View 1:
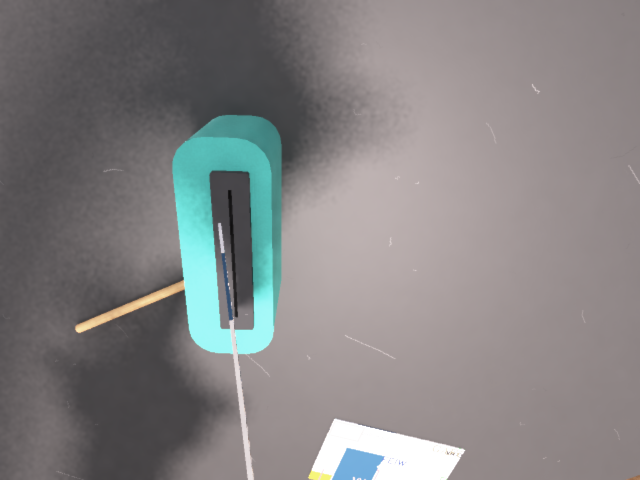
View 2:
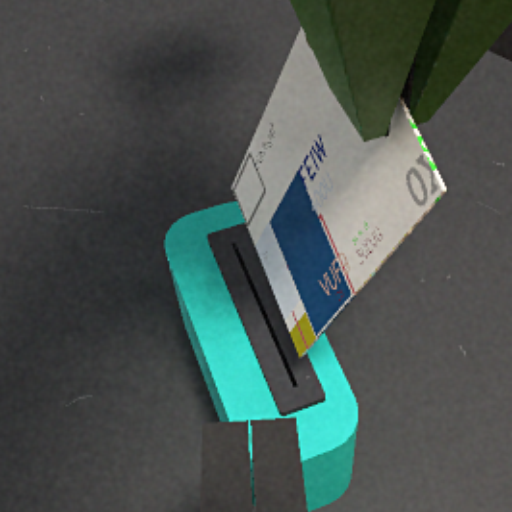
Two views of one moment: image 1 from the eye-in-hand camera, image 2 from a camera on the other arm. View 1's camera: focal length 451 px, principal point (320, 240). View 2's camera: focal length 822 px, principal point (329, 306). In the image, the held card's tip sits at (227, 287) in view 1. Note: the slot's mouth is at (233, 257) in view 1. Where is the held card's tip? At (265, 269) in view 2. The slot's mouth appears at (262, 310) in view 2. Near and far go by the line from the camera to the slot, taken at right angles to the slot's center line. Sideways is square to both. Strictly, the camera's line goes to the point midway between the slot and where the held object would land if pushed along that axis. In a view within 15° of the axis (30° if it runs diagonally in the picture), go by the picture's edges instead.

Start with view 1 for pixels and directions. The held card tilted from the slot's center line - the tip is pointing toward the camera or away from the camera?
Toward

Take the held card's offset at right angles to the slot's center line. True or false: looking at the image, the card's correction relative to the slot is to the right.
False

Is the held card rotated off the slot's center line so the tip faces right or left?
Left

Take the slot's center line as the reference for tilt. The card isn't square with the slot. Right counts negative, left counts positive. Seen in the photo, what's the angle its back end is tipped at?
-18°

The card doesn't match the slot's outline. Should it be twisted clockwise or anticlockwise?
clockwise

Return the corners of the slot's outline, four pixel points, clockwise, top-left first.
(227, 192), (231, 192), (237, 315), (234, 315)

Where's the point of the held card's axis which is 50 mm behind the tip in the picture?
(244, 420)

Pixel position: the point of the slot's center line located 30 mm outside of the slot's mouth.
(216, 300)

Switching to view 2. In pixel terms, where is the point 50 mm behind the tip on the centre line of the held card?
(324, 172)

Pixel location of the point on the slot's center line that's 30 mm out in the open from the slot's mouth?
(257, 252)

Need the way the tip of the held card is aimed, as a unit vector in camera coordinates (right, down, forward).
[-0.33, 0.40, 0.85]

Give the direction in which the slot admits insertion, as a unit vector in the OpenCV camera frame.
[-0.02, 0.53, 0.85]

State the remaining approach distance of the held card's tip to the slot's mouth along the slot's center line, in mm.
21.2 mm

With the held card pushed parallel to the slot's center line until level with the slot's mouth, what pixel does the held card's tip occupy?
(269, 309)

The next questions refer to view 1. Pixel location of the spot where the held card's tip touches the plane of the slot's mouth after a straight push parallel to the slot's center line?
(238, 258)

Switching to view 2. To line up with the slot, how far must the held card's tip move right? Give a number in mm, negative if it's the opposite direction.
-1.9

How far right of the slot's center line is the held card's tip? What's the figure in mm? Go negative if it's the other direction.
1.9
